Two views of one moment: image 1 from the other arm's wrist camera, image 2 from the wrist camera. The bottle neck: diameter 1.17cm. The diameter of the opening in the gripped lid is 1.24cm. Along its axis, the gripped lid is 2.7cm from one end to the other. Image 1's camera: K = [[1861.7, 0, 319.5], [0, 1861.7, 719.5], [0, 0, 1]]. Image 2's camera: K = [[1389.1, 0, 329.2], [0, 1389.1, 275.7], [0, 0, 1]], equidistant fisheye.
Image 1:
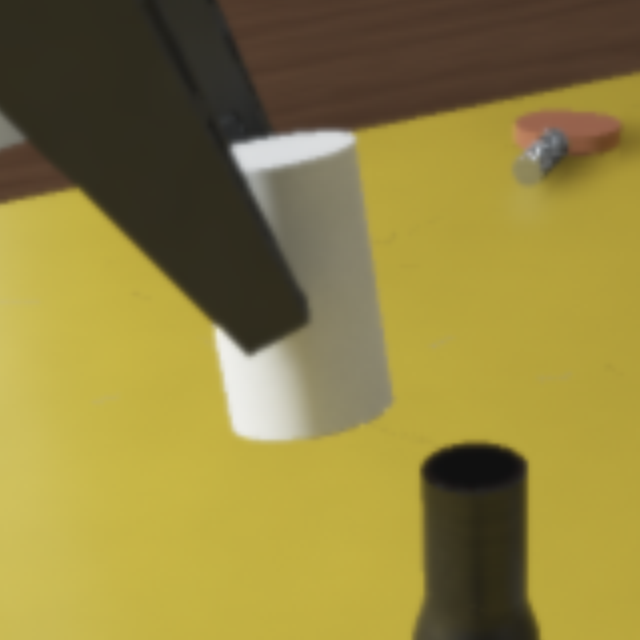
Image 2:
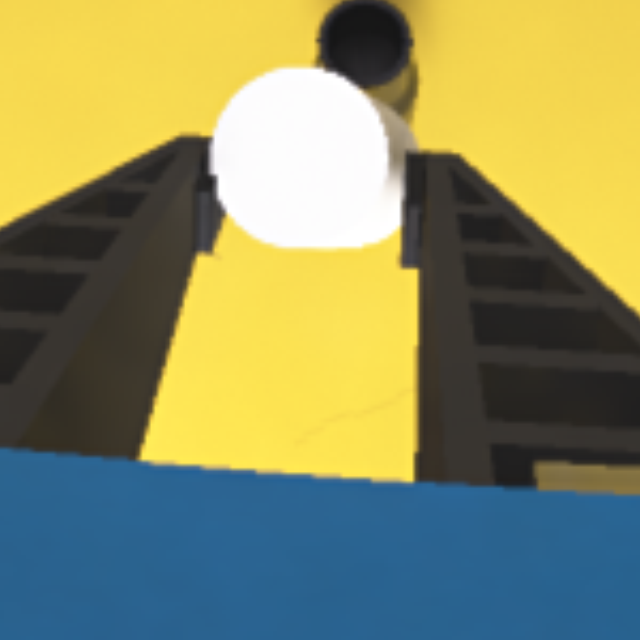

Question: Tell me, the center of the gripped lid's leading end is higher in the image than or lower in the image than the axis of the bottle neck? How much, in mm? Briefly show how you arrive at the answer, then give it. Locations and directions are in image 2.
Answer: Lower end at (348, 170), bottle neck at (364, 41)
Gap along the axis ≈ 6.7 mm
Pushed straight on, it lands at (349, 178)
Its miss has a component of 137.6 px down in the image
Scale that way ≈ 8.15 px/mm
Offset = 137.6 / 8.15 = 16.9 mm
Answer: 16.9 mm lower
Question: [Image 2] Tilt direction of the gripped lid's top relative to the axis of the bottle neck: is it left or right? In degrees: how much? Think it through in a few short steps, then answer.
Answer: Lower end at (348, 170)
20 mm back along its center line: (313, 161)
If it were straight, that would be at (345, 142)
The difference has a component of 32.1 px left
At about 9.95 px/mm, that's 32.1 / 9.95 = 3.2 mm
Its top leans asin(3.2 / 20) = 9° that way, so its lower end points right
Answer: 9° left
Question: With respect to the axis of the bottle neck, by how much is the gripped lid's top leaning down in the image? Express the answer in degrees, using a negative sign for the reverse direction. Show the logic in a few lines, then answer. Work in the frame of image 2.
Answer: Lower end at (348, 170)
20 mm back along its center line: (313, 161)
If it were straight, that would be at (345, 142)
The difference has a component of 18.0 px down in the image
At about 9.82 px/mm, that's 18.0 / 9.82 = 1.8 mm
Its top leans asin(1.8 / 20) = 5° that way, so its lower end points up in the image
Answer: 5
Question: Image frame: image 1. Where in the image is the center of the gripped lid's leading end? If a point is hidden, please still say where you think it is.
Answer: (313, 414)
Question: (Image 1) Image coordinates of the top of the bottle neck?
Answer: (474, 466)
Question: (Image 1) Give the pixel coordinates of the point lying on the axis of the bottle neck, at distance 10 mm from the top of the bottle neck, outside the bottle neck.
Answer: (473, 380)
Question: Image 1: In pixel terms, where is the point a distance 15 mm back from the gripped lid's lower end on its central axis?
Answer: (290, 274)
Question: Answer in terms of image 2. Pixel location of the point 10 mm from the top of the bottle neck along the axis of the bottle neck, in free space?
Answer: (364, 20)
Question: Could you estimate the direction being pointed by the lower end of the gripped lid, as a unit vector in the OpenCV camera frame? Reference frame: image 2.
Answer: [0.19, -0.03, 0.98]
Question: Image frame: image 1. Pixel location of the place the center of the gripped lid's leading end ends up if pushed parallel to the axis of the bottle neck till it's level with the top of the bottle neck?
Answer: (317, 470)
